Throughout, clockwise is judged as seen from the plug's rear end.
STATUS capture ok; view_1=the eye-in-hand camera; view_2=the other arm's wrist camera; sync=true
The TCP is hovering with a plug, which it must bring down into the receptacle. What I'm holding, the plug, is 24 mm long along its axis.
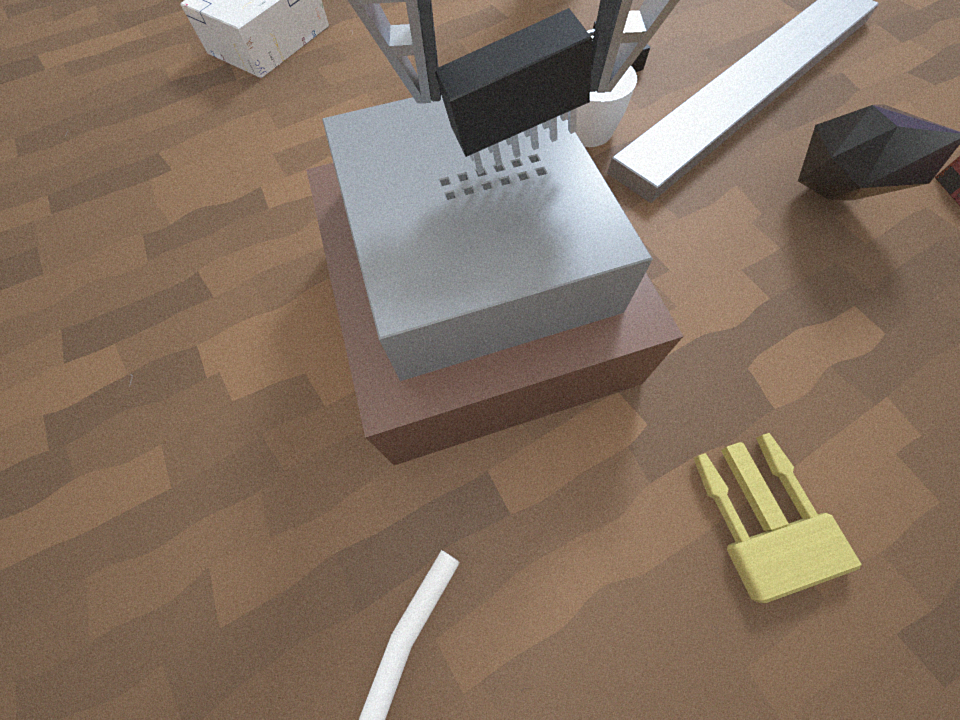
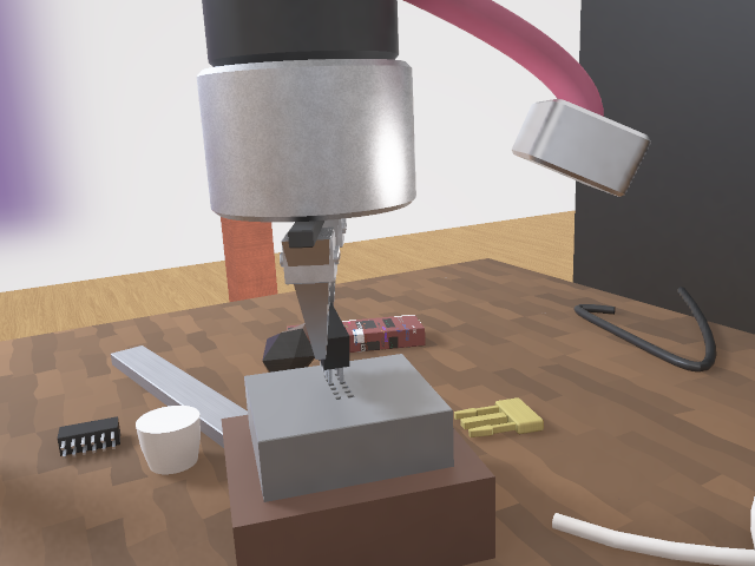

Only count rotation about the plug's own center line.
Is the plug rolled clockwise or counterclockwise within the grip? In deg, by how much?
Counterclockwise, 16.7°
